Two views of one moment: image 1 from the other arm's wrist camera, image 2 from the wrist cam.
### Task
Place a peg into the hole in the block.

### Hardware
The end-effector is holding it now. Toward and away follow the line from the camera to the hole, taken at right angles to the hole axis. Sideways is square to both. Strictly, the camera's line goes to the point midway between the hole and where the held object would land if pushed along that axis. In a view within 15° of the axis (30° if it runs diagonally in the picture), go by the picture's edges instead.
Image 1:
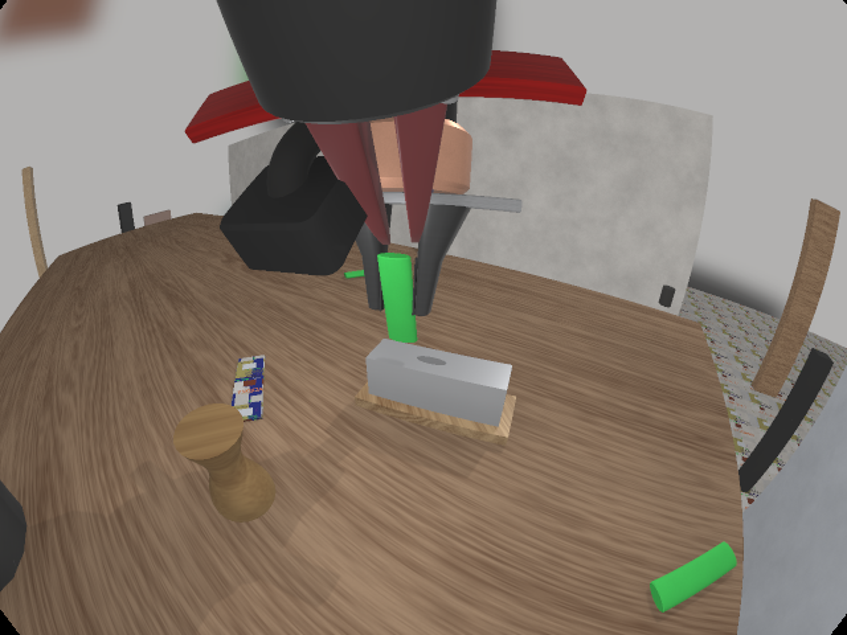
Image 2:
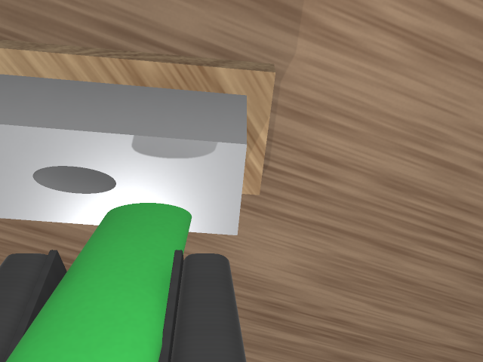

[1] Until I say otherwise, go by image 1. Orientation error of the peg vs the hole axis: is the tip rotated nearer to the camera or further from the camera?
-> further
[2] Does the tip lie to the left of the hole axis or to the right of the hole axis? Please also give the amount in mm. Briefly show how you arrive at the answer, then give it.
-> Tip at (403, 339), hole at (431, 360)
Gap along the axis ≈ 9.8 mm
Pushed straight in, it lands at (403, 353)
Its miss has a component of 28.4 px to the left
Scale that way ≈ 1.72 px/mm
Offset = 28.4 / 1.72 = 16.5 mm
So: 16.5 mm left
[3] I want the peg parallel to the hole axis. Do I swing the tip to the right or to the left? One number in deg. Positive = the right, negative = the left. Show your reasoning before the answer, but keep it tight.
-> Tip at (403, 339)
50 mm back along its center line: (394, 262)
If it were straight, that would be at (403, 255)
The difference has a component of 7.3 px to the left
At about 1.99 px/mm, that's 7.3 / 1.99 = 3.7 mm
Its rear end leans asin(3.7 / 50) = 4° that way, so its tip points to the right
So: -4
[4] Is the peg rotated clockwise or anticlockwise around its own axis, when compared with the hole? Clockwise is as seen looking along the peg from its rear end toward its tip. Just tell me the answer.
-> anticlockwise
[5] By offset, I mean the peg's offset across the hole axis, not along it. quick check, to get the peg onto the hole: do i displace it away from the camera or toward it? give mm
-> toward the camera, 6.9 mm
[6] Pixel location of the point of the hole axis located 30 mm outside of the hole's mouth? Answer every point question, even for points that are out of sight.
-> (433, 313)
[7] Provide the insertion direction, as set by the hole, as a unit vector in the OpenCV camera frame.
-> [-0.03, 0.90, 0.43]
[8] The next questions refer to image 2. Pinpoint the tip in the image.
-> (149, 216)
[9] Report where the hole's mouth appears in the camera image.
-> (74, 180)
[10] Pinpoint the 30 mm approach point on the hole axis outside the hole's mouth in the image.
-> (10, 281)
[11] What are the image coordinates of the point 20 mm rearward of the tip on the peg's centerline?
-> (124, 270)
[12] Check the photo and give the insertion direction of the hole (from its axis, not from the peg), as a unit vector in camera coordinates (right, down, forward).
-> [0.01, -0.53, 0.85]
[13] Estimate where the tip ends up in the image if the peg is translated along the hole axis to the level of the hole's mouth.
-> (157, 188)
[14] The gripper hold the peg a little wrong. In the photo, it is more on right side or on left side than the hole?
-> Right side
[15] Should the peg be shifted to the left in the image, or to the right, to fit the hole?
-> It should be shifted to the left.
